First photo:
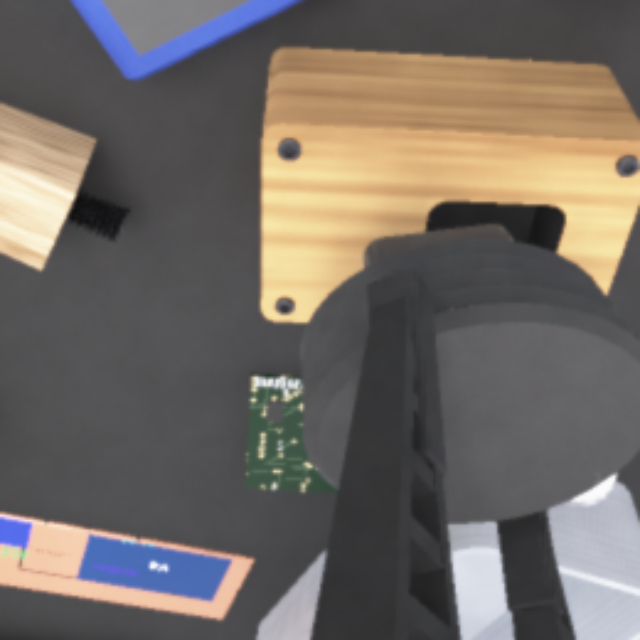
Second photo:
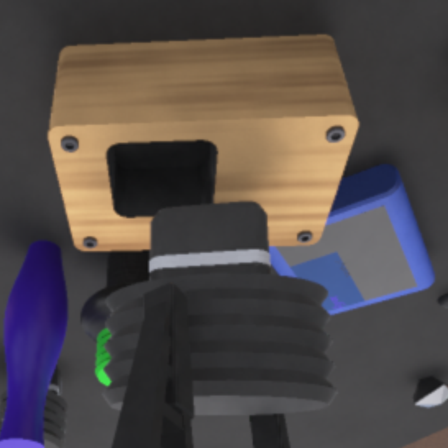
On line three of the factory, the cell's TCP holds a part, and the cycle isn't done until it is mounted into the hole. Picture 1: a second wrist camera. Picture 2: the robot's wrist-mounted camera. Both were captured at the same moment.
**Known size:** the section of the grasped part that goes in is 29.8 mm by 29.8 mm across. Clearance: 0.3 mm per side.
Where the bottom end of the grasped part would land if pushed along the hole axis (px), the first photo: (431, 247)
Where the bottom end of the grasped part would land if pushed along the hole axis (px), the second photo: (208, 186)
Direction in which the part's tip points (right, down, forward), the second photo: [0.02, -0.95, 0.31]
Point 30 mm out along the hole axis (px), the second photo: (163, 266)
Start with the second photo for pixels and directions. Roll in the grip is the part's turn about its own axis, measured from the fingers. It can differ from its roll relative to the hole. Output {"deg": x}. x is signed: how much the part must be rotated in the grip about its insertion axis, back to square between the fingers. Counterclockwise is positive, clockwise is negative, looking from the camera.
{"deg": 24}
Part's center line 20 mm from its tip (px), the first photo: (454, 338)
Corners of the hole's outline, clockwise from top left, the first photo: (430, 199), (571, 205), (540, 311), (412, 306)
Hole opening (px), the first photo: (488, 258)
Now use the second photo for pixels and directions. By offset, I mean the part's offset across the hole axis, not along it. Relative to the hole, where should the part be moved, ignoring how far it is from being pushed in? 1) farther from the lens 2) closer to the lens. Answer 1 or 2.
2
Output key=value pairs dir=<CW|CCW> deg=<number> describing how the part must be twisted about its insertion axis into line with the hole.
dir=CW deg=9
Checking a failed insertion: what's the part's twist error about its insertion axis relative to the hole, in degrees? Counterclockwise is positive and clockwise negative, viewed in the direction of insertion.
9°
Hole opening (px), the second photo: (162, 182)
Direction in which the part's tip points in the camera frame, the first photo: [-0.06, -0.44, 0.89]
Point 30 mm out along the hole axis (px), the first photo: (510, 353)
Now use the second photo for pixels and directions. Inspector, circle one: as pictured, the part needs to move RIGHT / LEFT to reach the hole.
Left
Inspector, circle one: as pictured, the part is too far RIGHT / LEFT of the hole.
Right
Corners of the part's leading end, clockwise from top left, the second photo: (154, 208), (260, 199), (262, 242), (171, 248)
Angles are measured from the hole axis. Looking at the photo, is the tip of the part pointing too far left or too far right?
It's pointing too far right.
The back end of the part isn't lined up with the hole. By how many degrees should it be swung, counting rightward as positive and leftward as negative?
+2°
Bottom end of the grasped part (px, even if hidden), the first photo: (437, 291)
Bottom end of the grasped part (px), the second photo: (211, 226)
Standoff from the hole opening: 14.9 mm
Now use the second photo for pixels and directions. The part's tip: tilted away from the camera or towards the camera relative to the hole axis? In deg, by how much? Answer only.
Towards, 15 degrees
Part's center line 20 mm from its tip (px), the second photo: (213, 295)
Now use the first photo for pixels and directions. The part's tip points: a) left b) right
a
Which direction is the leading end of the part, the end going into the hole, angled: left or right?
left
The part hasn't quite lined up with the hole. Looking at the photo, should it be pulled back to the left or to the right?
It should be pulled back to the right.
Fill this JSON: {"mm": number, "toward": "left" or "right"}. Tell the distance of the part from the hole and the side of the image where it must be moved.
{"mm": 11.9, "toward": "right"}
